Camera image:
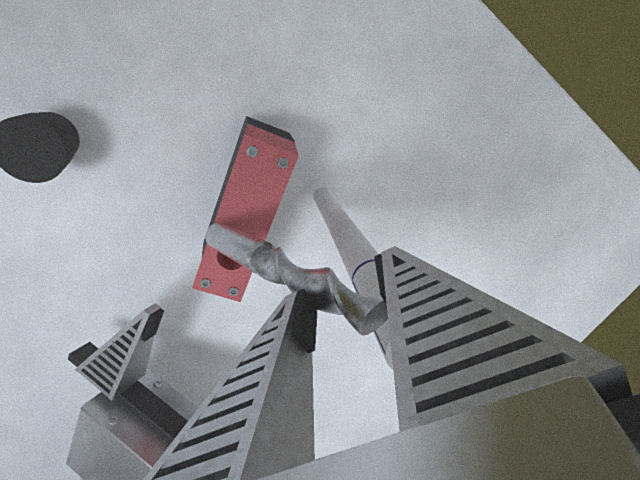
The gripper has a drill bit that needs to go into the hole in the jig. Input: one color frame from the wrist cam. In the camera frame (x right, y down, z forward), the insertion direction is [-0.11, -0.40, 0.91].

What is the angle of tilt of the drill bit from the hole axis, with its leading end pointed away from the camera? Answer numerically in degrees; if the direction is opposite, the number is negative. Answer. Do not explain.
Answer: 19
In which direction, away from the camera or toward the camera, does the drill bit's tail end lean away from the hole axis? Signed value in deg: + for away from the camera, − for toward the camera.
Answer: -19
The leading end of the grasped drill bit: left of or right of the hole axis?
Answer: left
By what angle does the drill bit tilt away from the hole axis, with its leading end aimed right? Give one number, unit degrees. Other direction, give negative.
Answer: -21
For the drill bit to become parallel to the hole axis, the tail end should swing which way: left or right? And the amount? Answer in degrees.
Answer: 21 deg left
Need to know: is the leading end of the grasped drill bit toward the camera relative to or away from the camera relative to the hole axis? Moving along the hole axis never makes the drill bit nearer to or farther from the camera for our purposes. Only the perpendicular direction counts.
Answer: toward
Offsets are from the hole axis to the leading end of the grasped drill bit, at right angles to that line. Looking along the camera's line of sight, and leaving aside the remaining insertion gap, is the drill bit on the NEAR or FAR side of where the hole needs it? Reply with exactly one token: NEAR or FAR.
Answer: NEAR
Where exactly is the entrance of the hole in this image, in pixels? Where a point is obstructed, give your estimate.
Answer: [231, 257]
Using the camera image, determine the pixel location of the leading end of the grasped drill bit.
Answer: [217, 235]
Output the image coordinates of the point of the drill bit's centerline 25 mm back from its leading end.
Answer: [236, 245]
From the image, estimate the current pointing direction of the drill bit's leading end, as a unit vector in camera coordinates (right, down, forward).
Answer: [-0.52, -0.17, 0.84]
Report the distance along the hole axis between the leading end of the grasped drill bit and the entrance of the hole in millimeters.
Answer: 2.5 mm
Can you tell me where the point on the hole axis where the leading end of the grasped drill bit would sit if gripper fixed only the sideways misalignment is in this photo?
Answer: [230, 259]
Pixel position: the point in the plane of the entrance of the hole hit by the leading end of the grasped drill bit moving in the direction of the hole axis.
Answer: [218, 233]
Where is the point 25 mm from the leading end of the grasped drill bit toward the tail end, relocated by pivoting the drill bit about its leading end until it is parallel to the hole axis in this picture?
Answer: [210, 259]
